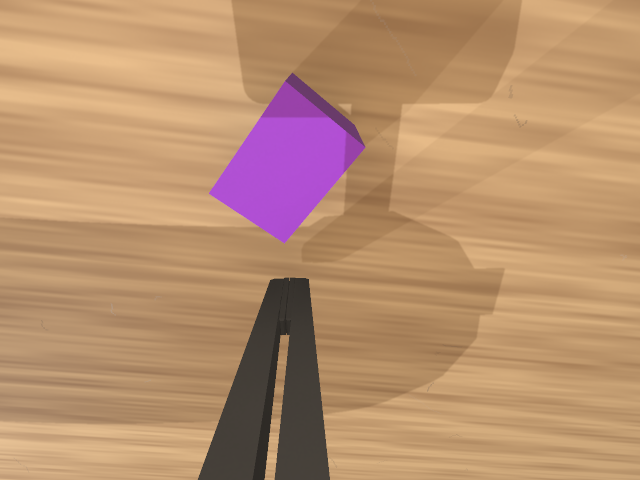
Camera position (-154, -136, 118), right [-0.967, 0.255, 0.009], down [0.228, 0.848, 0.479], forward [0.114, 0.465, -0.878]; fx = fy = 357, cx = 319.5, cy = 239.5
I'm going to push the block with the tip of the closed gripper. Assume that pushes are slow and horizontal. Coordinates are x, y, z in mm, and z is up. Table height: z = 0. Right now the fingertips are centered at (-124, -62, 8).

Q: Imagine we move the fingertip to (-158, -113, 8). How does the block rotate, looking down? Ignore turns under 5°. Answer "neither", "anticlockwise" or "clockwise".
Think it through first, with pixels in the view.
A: The push goes from (290, 284) to (349, 124).
In the view, it goes mostly up.
The center of mass is at (288, 156). Projected to the push's height, it's at (289, 150).
The push's line passes right of the center of mass.
Pushing up, right of the center of mass, turns it counterclockwise.
Answer: anticlockwise

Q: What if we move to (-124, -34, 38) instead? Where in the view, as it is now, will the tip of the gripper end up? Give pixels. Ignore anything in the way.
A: (309, 402)

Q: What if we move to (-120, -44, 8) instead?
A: (293, 322)

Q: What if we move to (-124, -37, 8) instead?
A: (308, 333)

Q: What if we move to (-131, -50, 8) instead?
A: (316, 305)
